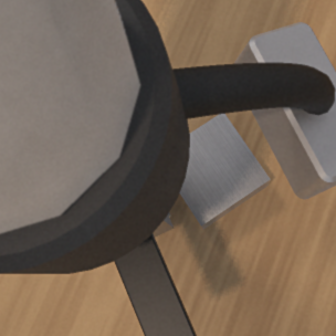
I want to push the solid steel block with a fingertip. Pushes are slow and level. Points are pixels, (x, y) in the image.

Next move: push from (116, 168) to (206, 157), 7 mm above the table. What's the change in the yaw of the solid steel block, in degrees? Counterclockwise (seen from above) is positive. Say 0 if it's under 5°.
-21
